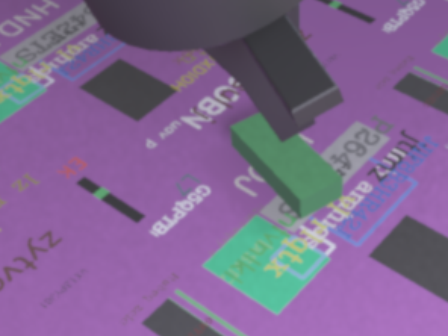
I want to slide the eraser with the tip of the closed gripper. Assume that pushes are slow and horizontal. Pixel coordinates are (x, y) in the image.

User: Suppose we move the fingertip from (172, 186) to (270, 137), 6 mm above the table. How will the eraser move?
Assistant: It slides, and turns clockwise by about 30° (seen from above).

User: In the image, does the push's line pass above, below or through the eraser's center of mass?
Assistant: Above it

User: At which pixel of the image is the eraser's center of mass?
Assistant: (285, 161)

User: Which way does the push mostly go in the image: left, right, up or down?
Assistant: right
